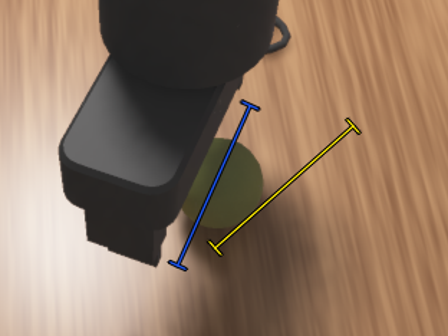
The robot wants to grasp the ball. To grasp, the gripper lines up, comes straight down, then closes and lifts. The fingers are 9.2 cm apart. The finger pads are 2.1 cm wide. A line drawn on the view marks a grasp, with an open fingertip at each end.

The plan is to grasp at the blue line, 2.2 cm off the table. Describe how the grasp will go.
It's held firmly, and lifts cleanly.
